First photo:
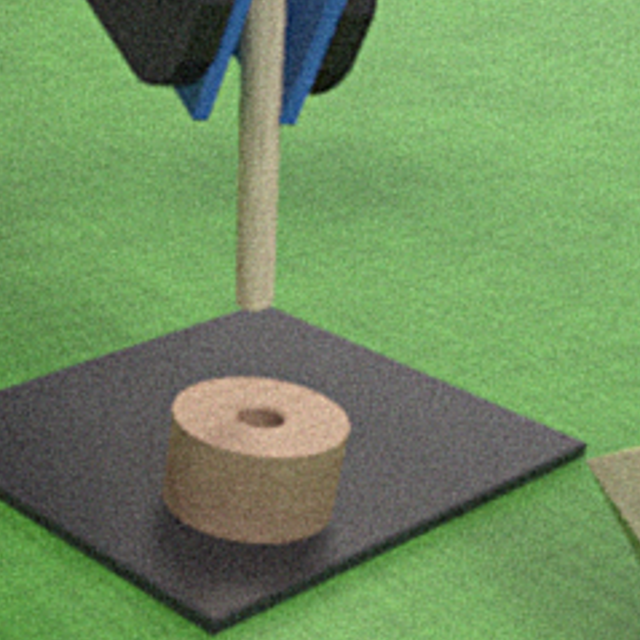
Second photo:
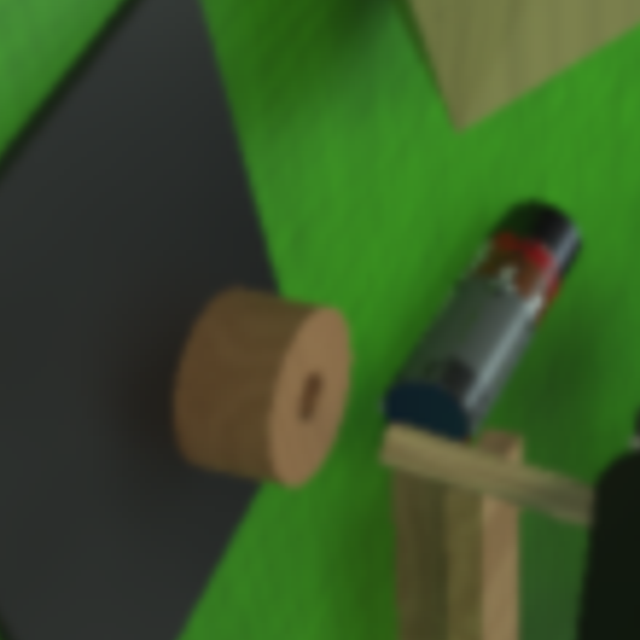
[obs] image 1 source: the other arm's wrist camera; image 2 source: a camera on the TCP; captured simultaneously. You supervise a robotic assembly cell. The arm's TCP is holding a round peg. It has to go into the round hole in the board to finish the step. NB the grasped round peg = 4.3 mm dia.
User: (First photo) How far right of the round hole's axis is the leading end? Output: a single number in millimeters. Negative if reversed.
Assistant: -2.7
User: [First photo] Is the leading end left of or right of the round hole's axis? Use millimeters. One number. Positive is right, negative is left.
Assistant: -2.7
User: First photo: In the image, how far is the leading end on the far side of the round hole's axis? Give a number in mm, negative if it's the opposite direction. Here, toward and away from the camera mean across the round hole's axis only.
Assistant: 5.9
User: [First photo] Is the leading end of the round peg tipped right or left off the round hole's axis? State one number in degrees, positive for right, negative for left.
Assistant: 6
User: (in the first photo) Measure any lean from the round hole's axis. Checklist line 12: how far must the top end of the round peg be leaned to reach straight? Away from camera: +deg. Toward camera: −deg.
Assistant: 14°
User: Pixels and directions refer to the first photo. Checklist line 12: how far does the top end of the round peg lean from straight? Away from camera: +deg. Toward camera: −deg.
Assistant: -14°
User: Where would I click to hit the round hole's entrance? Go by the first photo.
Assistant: (260, 415)
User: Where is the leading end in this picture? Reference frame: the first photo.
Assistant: (254, 299)
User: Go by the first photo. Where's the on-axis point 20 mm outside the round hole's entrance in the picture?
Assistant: (288, 248)
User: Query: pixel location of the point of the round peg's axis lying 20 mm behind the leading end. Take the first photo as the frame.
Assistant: (259, 141)
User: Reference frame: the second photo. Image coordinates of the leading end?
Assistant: (386, 442)
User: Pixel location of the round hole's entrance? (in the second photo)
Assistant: (312, 396)
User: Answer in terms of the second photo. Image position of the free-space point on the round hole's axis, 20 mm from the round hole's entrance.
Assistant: (485, 434)
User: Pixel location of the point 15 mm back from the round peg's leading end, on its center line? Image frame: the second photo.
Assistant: (524, 485)
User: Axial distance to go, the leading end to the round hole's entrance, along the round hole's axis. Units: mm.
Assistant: 11.5 mm
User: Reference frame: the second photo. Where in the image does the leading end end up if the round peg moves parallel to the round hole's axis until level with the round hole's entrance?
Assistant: (285, 420)
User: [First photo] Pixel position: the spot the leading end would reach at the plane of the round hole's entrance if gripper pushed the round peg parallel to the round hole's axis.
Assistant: (240, 390)
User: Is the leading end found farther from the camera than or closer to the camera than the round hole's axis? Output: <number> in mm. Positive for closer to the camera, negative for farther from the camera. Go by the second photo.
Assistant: 5.7
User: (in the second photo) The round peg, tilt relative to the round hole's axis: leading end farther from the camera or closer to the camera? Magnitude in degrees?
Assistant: 14° closer
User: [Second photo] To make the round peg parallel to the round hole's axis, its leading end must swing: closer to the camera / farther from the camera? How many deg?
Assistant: 14° farther
